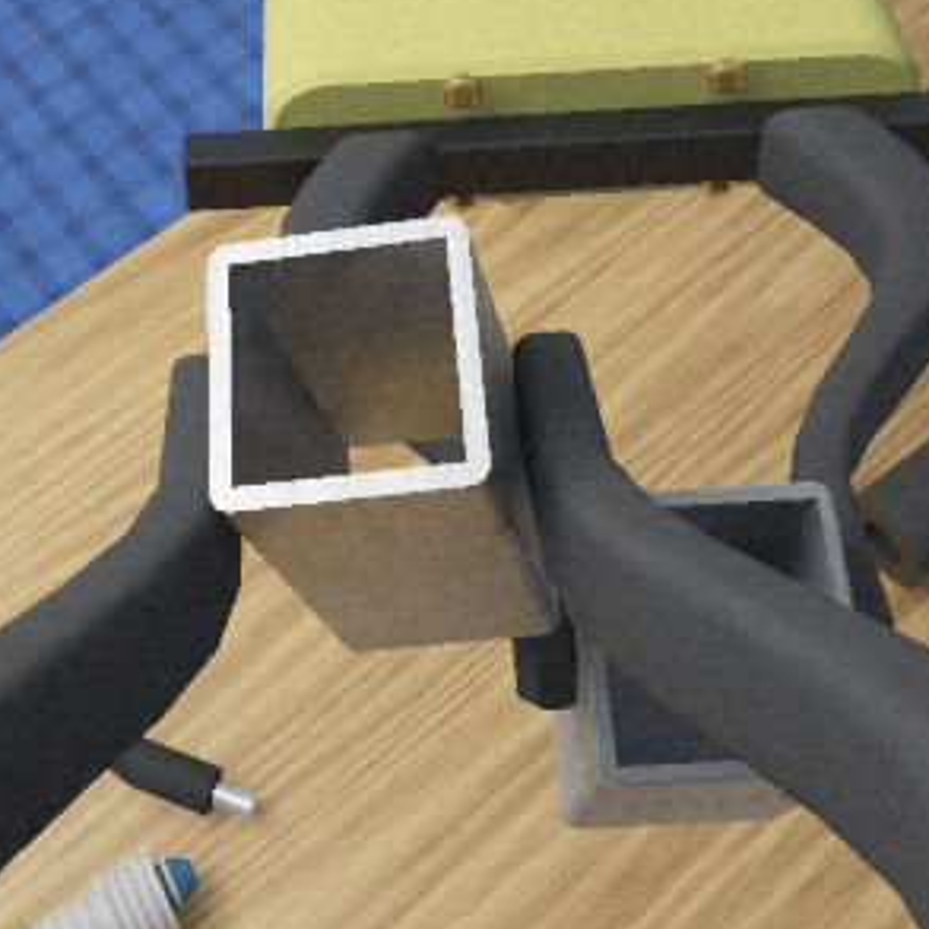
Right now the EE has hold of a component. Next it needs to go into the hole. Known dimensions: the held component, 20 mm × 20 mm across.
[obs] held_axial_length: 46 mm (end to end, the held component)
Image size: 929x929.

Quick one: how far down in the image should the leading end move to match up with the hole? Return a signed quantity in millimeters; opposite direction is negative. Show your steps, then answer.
Leading end at (441, 529), hole at (720, 627)
Gap along the axis ≈ 2.3 mm
Pushed straight in, it lands at (441, 534)
Its miss has a component of 95.6 px up in the image
Scale that way ≈ 11.45 px/mm
Offset = 95.6 / 11.45 = 8.3 mm
=> 8.3
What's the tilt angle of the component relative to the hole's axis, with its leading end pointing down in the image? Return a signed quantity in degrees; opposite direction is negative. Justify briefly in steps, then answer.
Leading end at (441, 529)
30 mm back along its center line: (382, 428)
If it were straight, that would be at (445, 447)
The difference has a component of 21.2 px up in the image
At about 12.82 px/mm, that's 21.2 / 12.82 = 1.7 mm
Its tail end leans asin(1.7 / 30) = 3° that way, so its leading end points down in the image
=> 3
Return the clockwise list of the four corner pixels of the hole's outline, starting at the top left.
(586, 510), (818, 497), (864, 754), (616, 767)
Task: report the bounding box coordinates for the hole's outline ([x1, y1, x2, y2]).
[586, 497, 864, 767]
